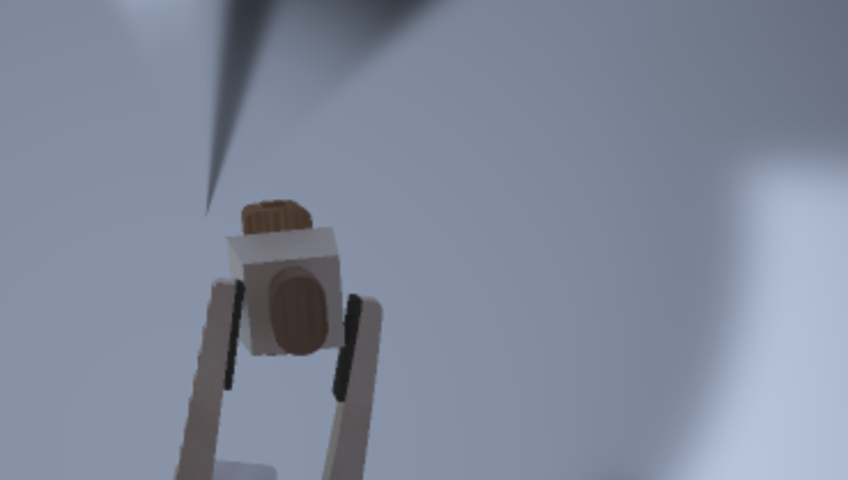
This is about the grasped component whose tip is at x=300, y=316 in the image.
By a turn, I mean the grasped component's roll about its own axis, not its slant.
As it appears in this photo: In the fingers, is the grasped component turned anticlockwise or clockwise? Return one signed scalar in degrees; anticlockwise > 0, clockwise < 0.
13.2
